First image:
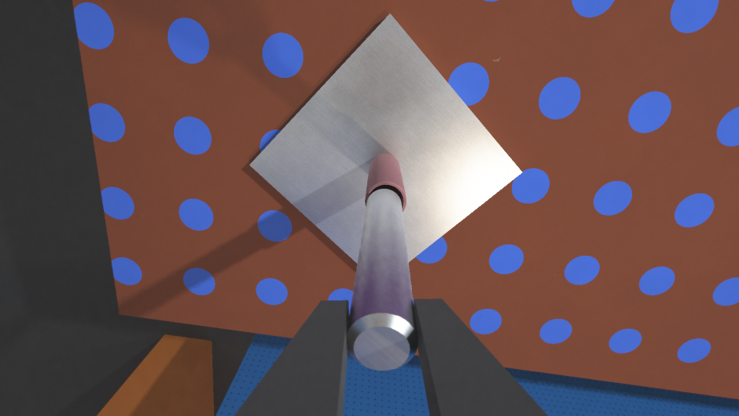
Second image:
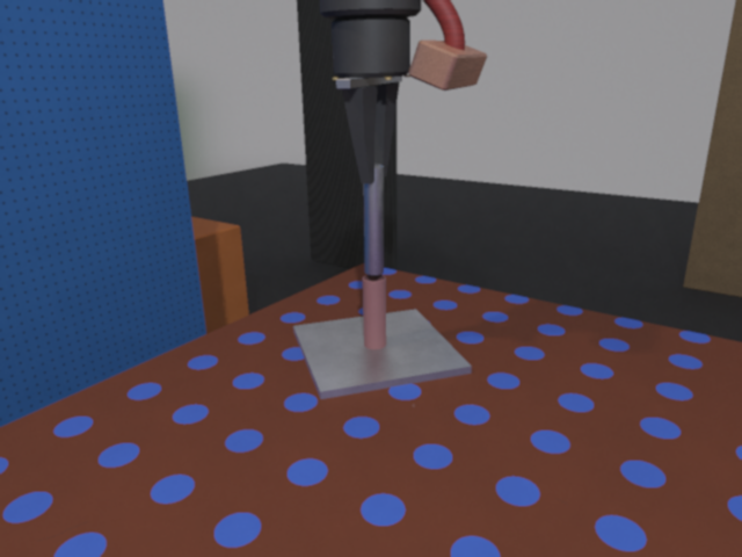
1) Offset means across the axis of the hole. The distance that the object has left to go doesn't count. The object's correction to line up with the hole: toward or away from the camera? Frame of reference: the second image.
Toward

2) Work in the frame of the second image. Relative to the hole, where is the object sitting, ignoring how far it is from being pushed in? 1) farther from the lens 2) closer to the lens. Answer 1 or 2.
1
